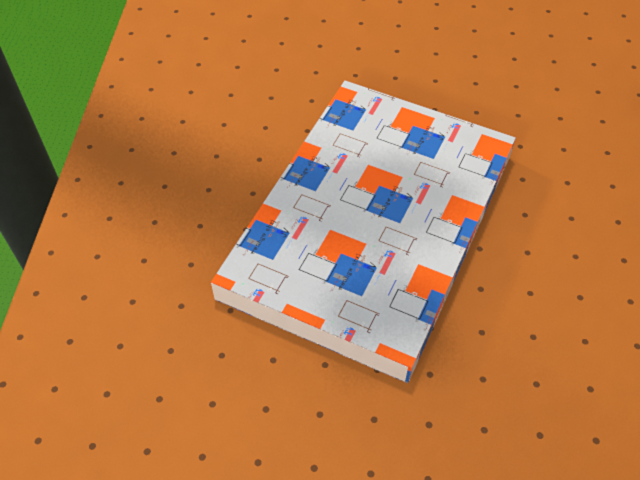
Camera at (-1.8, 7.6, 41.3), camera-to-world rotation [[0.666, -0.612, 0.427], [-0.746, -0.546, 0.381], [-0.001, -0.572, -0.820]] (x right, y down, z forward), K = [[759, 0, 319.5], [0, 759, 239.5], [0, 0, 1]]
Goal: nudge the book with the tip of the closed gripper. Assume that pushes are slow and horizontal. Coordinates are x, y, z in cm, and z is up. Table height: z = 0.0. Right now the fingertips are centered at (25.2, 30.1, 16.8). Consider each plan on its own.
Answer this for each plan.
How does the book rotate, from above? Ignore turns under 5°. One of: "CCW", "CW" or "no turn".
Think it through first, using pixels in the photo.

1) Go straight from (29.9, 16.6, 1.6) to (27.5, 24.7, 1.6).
Center of mass: (372, 214)
Path: (540, 216) to (419, 172)
Looking along the push, its line passes 4.3 cm right of the center of mass.
Pushing on the right turns it counterclockwise.
Answer: CCW

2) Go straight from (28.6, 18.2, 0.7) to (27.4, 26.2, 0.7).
Center of mass: (372, 214)
Path: (506, 222) to (399, 171)
Looking along the push, its line passes 4.5 cm right of the center of mass.
Pushing on the right turns it counterclockwise.
Answer: CCW

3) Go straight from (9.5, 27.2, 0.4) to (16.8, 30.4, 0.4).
Center of mass: (372, 214)
Path: (202, 335) to (250, 233)
Looking along the push, its line passes 7.3 cm left of the center of mass.
Pushing on the left turns it clockwise.
Answer: CW
